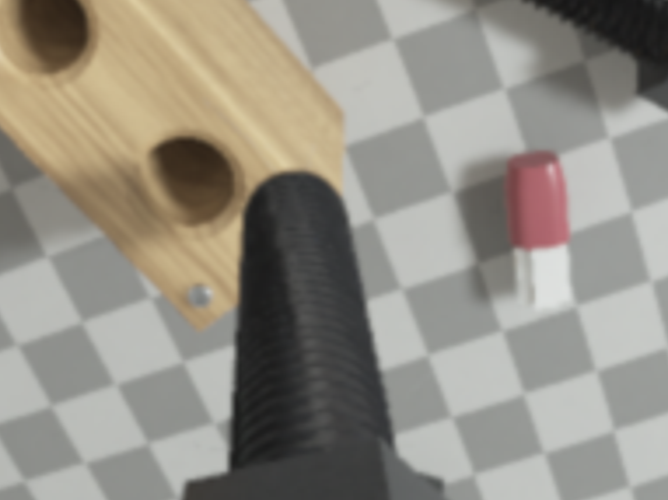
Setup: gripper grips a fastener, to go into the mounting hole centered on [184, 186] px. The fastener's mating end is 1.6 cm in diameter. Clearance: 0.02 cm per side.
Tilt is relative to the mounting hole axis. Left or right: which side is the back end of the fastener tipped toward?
Right
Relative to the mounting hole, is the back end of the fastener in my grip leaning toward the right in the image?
Yes
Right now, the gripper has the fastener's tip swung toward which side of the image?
Left
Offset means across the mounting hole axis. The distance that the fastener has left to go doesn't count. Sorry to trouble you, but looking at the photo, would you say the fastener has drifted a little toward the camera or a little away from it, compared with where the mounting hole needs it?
toward
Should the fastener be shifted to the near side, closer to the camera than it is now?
No
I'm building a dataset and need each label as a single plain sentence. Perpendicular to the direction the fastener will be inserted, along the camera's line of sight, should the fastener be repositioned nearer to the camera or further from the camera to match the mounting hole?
It should be repositioned further from the camera.
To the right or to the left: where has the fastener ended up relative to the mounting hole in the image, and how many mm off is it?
To the right, 17.9 mm
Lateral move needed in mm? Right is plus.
-17.9 mm
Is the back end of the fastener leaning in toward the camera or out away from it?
toward
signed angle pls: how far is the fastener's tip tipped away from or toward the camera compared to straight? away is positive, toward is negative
+5°
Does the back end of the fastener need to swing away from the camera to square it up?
Yes
